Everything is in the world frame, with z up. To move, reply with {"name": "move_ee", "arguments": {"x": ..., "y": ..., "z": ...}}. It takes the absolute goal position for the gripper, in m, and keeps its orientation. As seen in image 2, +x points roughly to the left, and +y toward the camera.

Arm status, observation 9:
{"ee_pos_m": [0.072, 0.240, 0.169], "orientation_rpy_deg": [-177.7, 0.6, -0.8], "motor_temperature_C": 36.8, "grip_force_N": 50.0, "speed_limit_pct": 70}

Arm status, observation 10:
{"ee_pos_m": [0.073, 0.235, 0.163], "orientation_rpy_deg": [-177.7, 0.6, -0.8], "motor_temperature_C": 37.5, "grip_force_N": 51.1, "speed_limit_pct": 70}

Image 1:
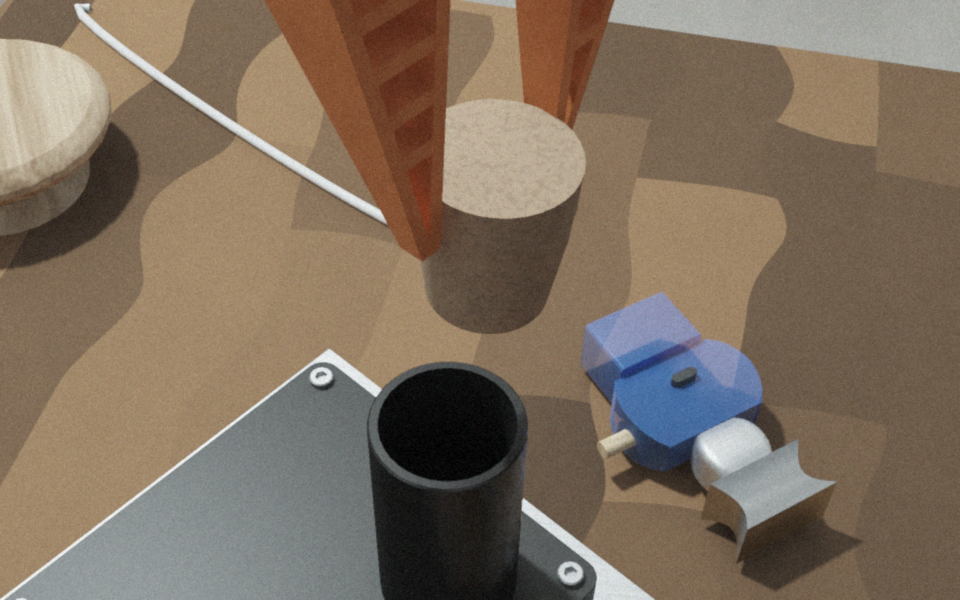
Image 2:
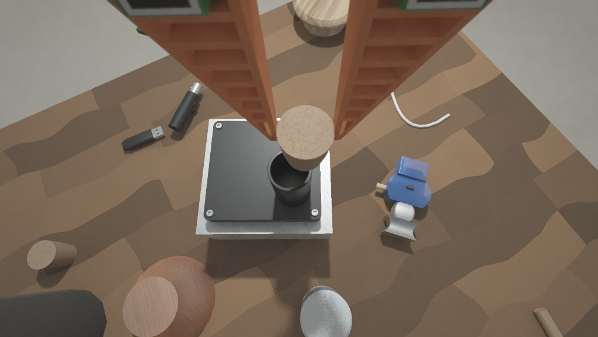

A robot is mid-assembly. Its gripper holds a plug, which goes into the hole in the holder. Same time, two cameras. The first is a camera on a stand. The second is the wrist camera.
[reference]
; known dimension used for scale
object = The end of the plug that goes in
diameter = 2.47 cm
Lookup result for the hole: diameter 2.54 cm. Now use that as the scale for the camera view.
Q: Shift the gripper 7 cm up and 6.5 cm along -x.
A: {"name": "move_ee", "arguments": {"x": 0.008, "y": 0.235, "z": 0.233}}
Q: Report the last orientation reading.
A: [-177.7, 0.6, -0.8]
